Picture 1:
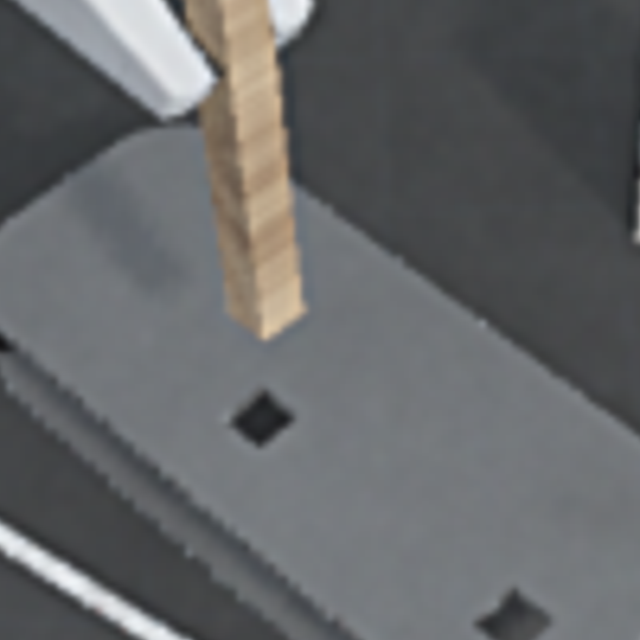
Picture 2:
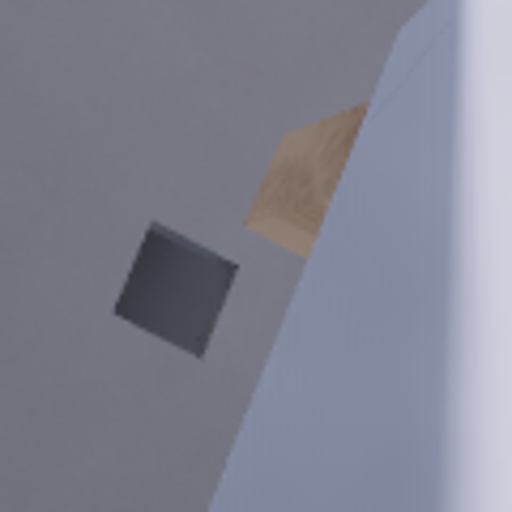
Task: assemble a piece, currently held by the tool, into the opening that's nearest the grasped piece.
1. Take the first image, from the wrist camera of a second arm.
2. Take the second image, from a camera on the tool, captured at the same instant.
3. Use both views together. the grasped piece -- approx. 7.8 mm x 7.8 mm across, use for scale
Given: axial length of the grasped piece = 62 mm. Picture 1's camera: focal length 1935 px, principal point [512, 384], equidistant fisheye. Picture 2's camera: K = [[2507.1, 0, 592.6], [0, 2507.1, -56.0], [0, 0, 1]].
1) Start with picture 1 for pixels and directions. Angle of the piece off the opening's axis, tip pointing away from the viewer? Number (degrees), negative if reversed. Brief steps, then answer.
Tip at [266, 314]
50 mm back along its center line: [231, 38]
If it were straight, that would be at [238, 70]
The difference has a component of 35.1 px away from the viewer
At about 5.29 px/mm, that's 35.1 / 5.29 = 6.6 mm
Its back end leans asin(6.6 / 50) = 8° that way, so its tip points toward the viewer
So: -8
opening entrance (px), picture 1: [260, 417]
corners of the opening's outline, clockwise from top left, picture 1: [221, 418], [261, 385], [300, 416], [259, 449]
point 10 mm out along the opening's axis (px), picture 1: [255, 379]
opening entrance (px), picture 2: [176, 289]
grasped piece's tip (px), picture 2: [306, 203]
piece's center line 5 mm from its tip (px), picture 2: [331, 195]
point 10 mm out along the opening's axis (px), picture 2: [229, 270]
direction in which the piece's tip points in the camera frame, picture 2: [-0.47, 0.21, 0.86]
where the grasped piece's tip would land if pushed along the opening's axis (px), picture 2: [163, 258]
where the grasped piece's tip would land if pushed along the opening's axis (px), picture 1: [278, 415]

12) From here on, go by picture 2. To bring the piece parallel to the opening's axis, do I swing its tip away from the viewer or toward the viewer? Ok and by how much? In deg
toward, 8 deg

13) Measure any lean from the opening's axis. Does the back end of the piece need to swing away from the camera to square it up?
Yes
